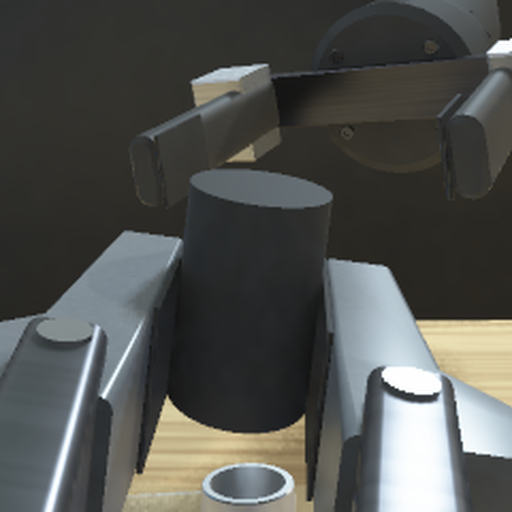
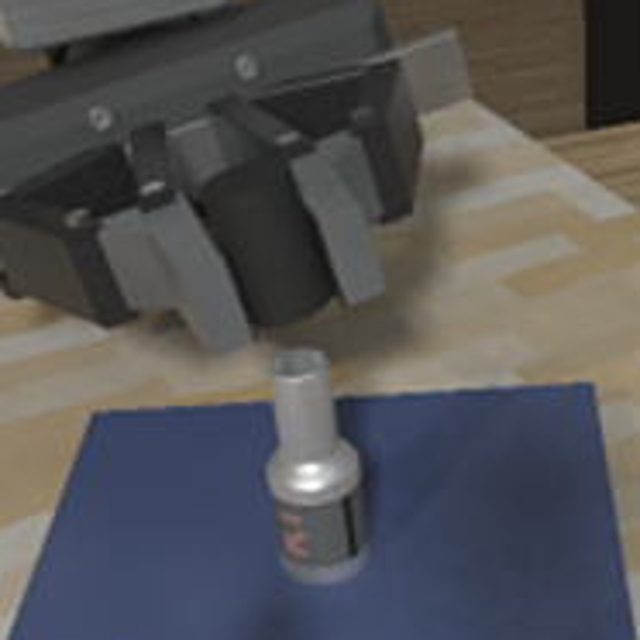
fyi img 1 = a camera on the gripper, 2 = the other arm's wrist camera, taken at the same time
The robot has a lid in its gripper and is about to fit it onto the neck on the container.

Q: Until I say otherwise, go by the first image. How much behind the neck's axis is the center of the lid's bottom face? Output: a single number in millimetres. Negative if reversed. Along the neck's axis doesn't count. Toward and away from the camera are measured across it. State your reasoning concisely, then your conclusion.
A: The first image: leading end at (236, 398), neck at (247, 482)
The second image: leading end at (290, 306), neck at (297, 362)
Let g be the gap along the axis, d the offset away from the first image's camera, and s the offset to the right in the first image
s ≈ -0.9 mm
In the first image it looks 8.7 mm out along the axis: 0.92 g + 0.39 d = 8.7
In the second image it looks 10.2 mm out along the axis: 0.86 g - 0.49 d - 0.13 s = 10.2
Solving: g = 10.4 mm, d = -2.3 mm
=> -2.3

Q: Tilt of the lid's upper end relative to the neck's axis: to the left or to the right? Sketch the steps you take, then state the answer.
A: Leading end at (236, 398)
20 mm back along its center line: (256, 230)
If it were straight, that would be at (229, 224)
The difference has a component of 26.6 px to the right
At about 8.64 px/mm, that's 26.6 / 8.64 = 3.1 mm
Its upper end leans asin(3.1 / 20) = 9° that way, so its leading end points to the left
=> right

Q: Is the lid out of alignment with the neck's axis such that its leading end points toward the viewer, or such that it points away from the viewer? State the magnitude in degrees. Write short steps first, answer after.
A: If it were straight, the lid would be seen about 71° from end-on
It's seen about 64° from end-on
Its upper end leans 71 - 64 = 7° toward the viewer, so its leading end points away from the viewer
=> 7° away
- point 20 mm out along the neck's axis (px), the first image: (240, 309)
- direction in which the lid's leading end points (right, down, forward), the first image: [-0.11, 0.99, 0.08]
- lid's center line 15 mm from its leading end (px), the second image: (263, 230)
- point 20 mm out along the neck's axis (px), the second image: (282, 264)
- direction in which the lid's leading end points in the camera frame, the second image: [0.24, 0.83, 0.50]
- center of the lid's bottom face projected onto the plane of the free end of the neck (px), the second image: (298, 356)
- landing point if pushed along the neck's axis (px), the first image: (240, 490)
